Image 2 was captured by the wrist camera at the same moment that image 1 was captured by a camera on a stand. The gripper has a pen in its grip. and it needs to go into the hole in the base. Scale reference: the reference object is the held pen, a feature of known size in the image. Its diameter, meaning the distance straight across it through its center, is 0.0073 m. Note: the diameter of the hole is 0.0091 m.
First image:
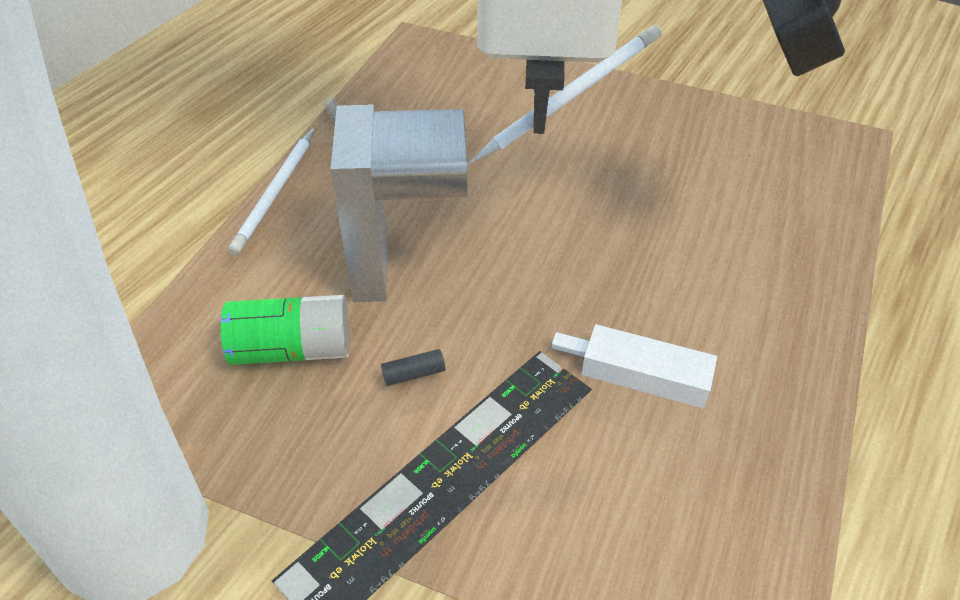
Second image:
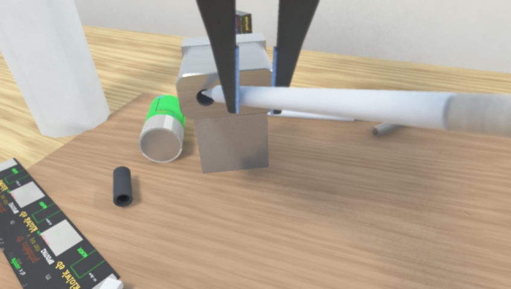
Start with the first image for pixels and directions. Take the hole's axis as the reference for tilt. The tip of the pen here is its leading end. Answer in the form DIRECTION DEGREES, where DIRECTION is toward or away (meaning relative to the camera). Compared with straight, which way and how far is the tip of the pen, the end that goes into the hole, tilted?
toward 14

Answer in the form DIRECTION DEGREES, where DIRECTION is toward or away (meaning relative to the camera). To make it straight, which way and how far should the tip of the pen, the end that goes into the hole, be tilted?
away 14

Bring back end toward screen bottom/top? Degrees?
Toward screen bottom, 32°

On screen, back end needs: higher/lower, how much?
Lower, 32°

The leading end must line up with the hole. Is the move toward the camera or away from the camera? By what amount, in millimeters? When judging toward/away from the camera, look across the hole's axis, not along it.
away, 3.1 mm

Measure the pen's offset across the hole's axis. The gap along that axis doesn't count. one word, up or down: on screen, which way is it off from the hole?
up

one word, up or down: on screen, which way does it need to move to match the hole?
down
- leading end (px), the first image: (469, 163)
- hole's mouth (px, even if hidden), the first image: (466, 167)
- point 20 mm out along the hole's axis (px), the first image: (506, 165)
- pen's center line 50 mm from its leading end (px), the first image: (547, 107)
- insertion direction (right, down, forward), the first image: [-1.00, 0.04, -0.04]
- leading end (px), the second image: (202, 92)
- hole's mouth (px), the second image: (205, 97)
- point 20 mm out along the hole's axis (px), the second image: (204, 116)
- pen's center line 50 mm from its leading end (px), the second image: (263, 97)
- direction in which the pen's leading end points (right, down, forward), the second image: [-0.57, -0.17, 0.80]
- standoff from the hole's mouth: 1.2 mm
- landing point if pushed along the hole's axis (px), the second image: (202, 91)
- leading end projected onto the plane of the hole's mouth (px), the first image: (466, 163)
